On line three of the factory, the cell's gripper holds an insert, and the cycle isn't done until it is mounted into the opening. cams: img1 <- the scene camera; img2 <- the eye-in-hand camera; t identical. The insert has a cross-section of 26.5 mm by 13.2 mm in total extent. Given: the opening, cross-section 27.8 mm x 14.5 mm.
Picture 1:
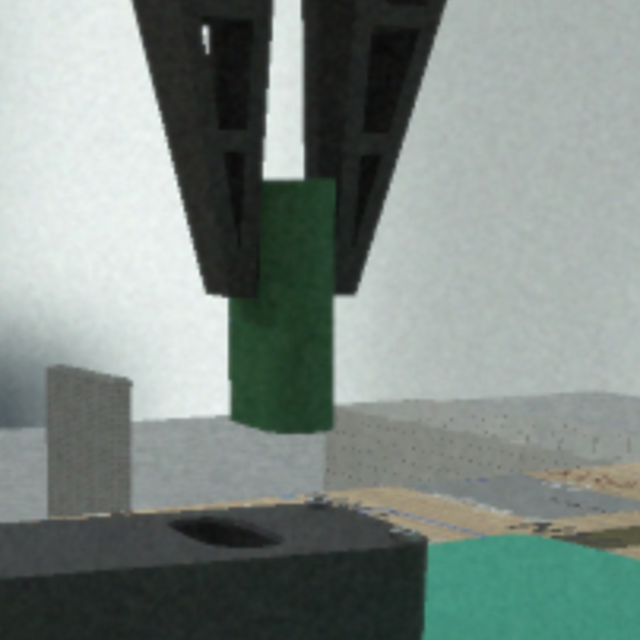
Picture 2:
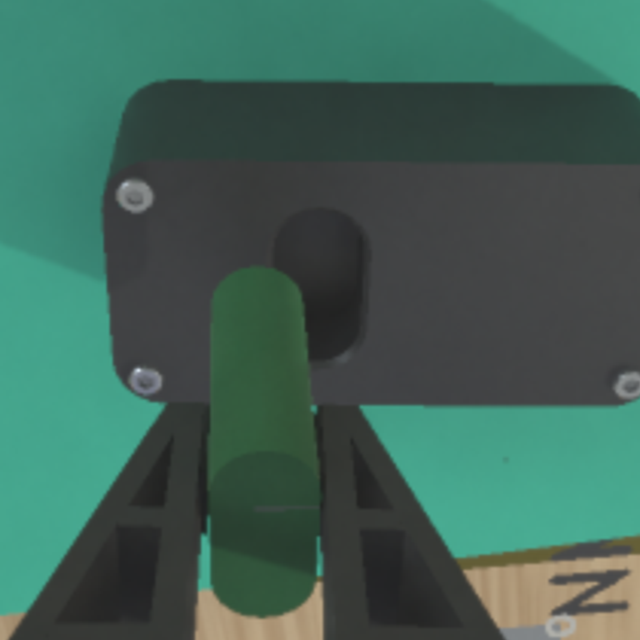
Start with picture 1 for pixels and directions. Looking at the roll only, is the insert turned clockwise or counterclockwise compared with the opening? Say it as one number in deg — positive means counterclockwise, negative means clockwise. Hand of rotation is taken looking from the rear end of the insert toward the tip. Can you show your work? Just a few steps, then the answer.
Across its tip, its midline runs from [247, 426] to [312, 421]
Matched to the opening, that would run from [247, 426] to [312, 421]
So it's rolled about 0°
Answer: 0
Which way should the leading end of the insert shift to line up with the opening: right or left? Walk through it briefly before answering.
Tip at [280, 423], opening at [225, 531]
Gap along the axis ≈ 19.9 mm
Pushed straight in, it lands at [277, 530]
Its miss has a component of 51.8 px right
Scale that way ≈ 5.4 px/mm
Offset = 51.8 / 5.4 = 9.6 mm
Answer: left
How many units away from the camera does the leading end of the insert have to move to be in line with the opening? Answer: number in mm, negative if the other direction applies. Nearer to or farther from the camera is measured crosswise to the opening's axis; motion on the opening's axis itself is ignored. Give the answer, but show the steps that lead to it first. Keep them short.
Picture 1: tip at [280, 423], opening at [225, 531]
Picture 2: tip at [256, 345], opening at [317, 292]
Let g be the gap along the axis, d the offset away from picture 1's camera, and s the offset to the right in picture 1
s ≈ 9.6 mm
In picture 1 it looks 19.9 mm out along the axis: 0.98 g + 0.2 d = 19.9
In picture 2 it looks 7.4 mm out along the axis: 0.5 g + 0.75 d - 0.43 s = 7.4
Solving: g = 19.9 mm, d = 2.1 mm
Answer: -2.1
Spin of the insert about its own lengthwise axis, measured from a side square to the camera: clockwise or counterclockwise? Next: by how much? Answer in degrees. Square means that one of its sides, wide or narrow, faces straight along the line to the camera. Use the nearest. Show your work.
Across its tip, its midline runs from [247, 426] to [312, 421]
Square to the camera, that would run from [244, 424] to [316, 423]
So it's rolled about 26° counterclockwise
Answer: counterclockwise, 26°
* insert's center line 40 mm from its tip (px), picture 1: [280, 196]
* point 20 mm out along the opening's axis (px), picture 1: [227, 423]
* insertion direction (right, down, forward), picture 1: [-0.01, 0.96, 0.27]
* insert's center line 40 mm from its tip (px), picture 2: [263, 523]
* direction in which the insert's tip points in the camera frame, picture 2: [-0.04, -0.59, 0.81]
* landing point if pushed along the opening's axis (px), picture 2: [258, 278]
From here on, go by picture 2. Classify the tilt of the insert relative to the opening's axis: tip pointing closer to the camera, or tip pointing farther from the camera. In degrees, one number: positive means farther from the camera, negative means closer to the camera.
0
